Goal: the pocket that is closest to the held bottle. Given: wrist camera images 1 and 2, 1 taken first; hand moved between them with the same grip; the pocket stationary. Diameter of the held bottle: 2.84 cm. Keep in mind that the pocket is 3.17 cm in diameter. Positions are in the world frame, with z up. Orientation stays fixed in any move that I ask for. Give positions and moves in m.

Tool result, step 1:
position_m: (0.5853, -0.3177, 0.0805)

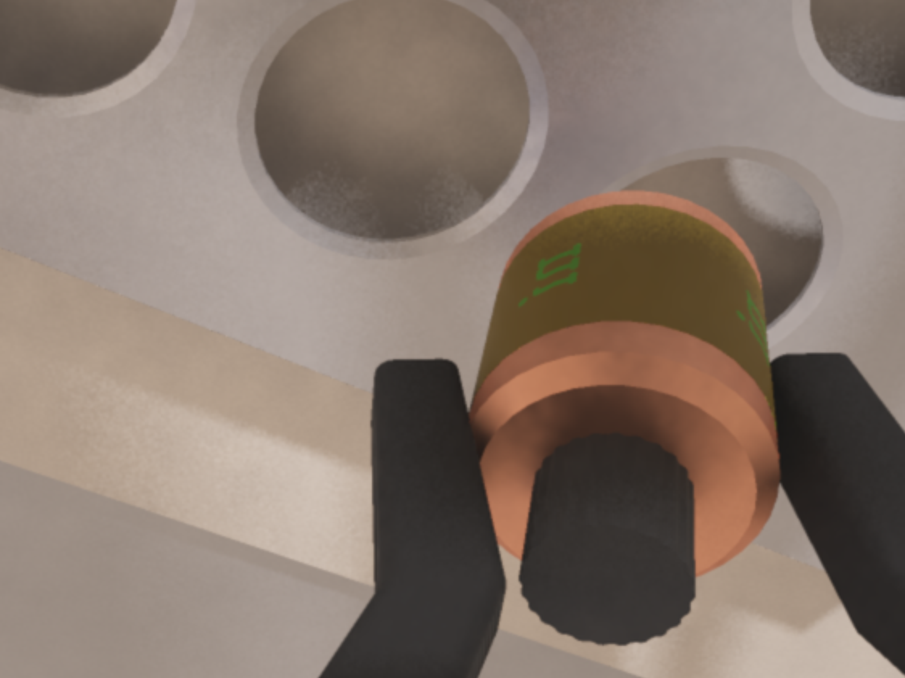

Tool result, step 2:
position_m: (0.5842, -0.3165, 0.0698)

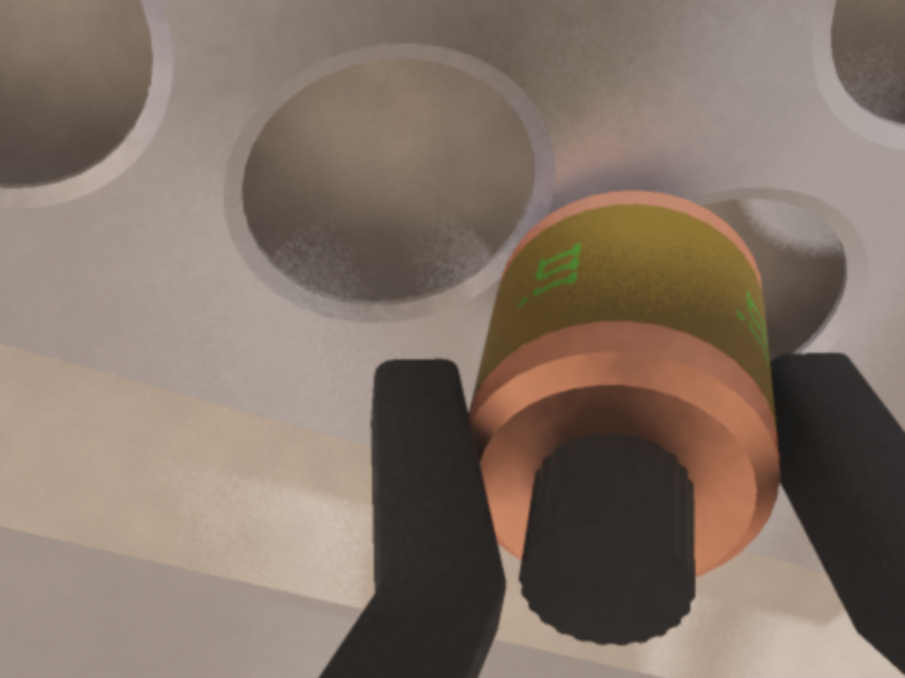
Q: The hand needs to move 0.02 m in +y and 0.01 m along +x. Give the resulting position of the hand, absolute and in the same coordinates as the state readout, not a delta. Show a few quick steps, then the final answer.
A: Now at (0.5842, -0.3165, 0.0698)
Move by (0.0100, 0.0200, 0.0000)
x: 0.5842 + 0.0100 = 0.5942
y: -0.3165 + 0.0200 = -0.2965
z: 0.0698 + 0.0000 = 0.0698
So: (0.5942, -0.2965, 0.0698)
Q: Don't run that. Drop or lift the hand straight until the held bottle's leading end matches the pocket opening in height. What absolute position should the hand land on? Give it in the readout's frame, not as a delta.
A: (0.5842, -0.3165, 0.0658)
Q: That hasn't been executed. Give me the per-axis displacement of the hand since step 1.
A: (-0.0011, 0.0012, -0.0107)
